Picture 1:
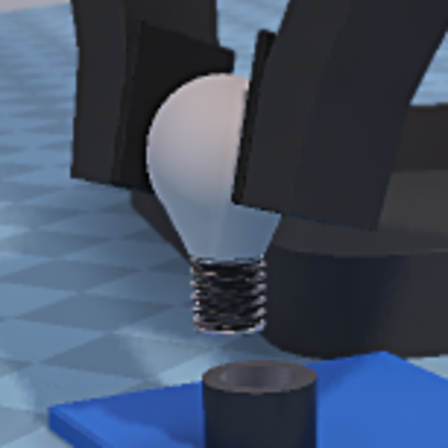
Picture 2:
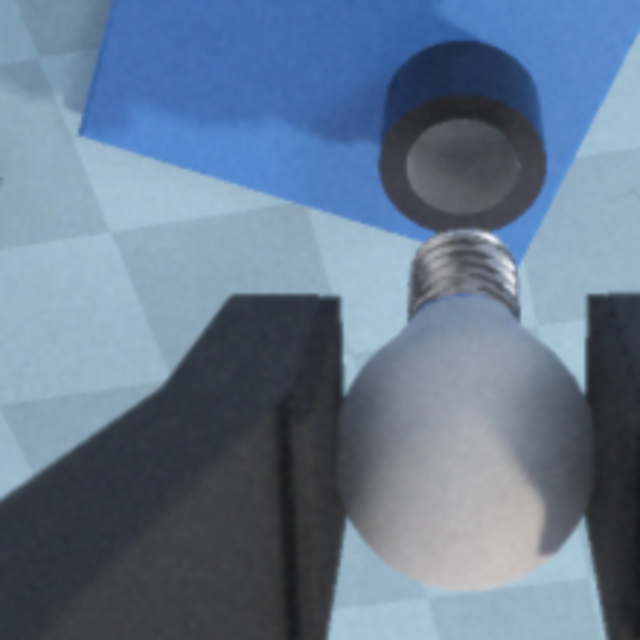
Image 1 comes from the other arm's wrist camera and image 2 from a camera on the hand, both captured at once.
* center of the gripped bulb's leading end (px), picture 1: (229, 327)
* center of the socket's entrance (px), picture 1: (259, 376)
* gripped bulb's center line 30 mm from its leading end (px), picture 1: (223, 131)
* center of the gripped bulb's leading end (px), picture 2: (463, 269)
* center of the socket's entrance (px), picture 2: (462, 167)
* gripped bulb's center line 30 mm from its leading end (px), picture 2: (465, 481)
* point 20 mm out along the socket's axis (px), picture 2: (463, 278)
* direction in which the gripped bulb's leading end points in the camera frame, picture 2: [0.01, -0.50, 0.86]
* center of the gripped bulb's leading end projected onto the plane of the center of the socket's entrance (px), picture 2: (463, 219)
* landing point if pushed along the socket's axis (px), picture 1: (231, 386)
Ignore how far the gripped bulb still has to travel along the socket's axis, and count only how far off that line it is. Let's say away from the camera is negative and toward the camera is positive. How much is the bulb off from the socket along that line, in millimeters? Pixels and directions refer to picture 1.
+5.3 mm
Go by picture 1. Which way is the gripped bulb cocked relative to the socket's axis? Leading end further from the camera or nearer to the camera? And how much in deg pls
0°
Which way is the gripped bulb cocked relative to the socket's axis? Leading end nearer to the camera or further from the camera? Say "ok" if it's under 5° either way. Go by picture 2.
ok
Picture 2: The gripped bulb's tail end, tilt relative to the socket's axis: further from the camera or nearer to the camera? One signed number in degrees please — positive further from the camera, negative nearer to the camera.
0
